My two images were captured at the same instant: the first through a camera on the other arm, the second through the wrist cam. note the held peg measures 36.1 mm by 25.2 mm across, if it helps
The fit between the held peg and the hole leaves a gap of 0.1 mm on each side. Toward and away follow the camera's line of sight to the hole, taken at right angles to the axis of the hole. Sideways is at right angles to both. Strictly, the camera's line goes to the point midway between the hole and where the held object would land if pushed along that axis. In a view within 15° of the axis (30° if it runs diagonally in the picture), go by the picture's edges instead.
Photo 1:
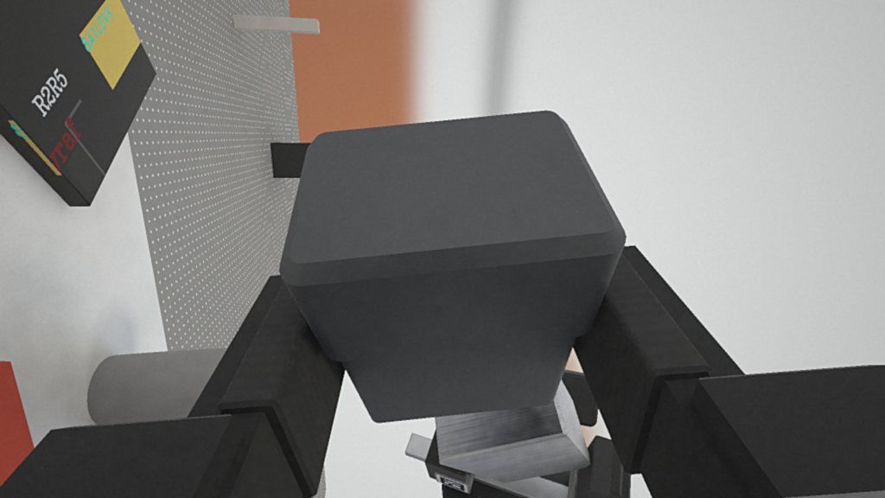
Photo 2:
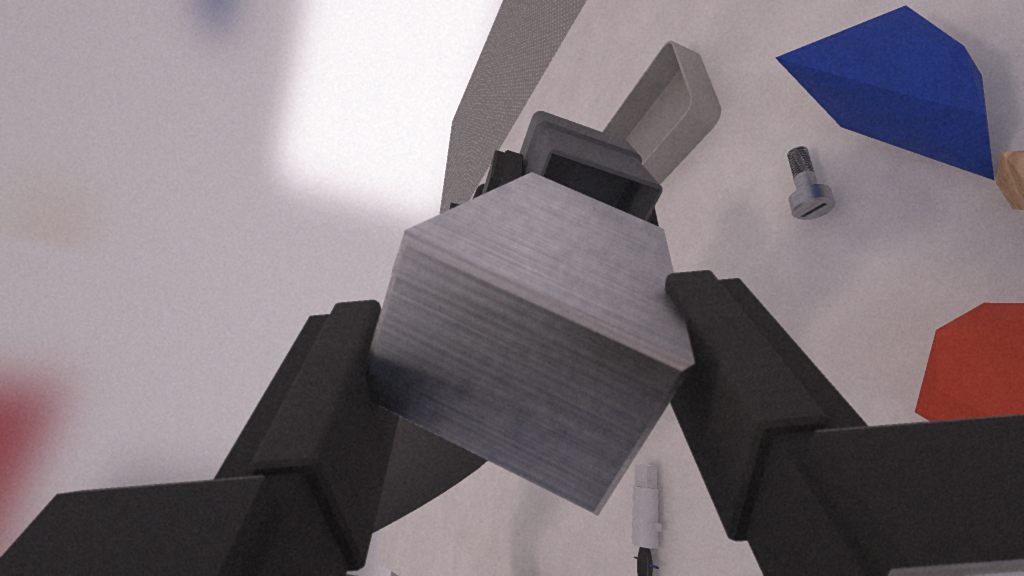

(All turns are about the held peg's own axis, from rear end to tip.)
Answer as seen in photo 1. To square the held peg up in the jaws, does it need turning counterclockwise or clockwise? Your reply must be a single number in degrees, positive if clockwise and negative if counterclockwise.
26
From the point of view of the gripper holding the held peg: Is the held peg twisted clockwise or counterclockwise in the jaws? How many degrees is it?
26° clockwise
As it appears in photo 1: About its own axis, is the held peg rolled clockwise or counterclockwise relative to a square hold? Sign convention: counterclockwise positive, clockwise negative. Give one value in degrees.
26
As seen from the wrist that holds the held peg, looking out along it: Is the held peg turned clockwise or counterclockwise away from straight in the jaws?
Clockwise
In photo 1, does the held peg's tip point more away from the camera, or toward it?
Toward
